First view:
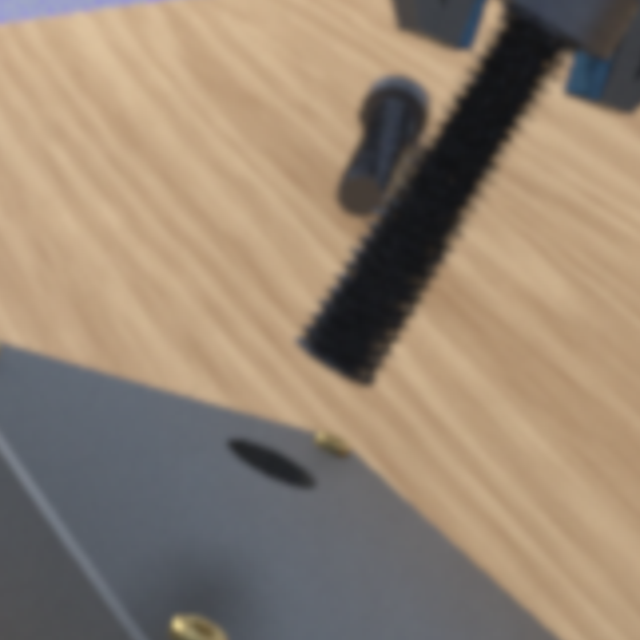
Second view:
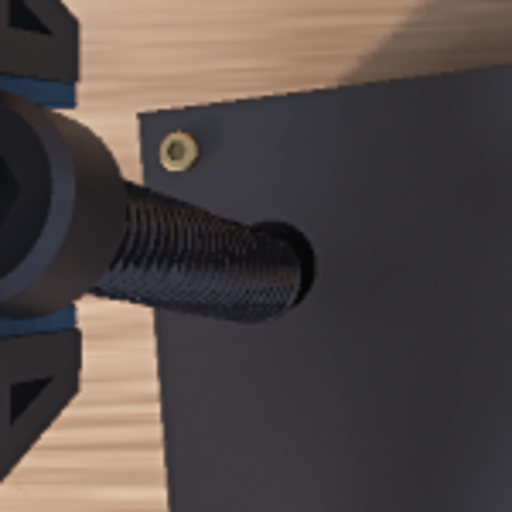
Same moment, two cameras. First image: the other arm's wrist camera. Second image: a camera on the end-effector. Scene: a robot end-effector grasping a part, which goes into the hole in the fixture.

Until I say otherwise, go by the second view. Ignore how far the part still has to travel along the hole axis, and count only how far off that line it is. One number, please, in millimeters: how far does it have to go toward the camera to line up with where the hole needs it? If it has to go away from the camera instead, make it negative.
-5 mm
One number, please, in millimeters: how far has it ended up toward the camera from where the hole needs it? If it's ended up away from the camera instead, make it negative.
+5 mm
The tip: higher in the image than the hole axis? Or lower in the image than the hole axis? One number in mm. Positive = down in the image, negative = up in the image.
1
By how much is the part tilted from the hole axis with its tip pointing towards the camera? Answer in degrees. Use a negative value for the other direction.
0
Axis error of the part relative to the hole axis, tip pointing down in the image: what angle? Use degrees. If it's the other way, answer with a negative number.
5
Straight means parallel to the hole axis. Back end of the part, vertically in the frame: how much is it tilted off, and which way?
5°, up
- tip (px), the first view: (332,364)
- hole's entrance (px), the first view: (272,463)
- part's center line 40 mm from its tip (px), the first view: (532,39)
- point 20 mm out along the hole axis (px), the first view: (353,304)
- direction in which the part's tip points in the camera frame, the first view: [-0.52, 0.85, -0.02]
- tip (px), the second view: (258,279)
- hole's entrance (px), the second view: (271,267)
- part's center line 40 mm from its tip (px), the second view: (41,218)
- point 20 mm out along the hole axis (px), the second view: (192,260)
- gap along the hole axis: 14 mm
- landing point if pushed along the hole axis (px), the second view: (307,281)
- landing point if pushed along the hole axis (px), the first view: (274,478)
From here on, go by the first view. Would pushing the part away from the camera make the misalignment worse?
No
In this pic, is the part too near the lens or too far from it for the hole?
Too near
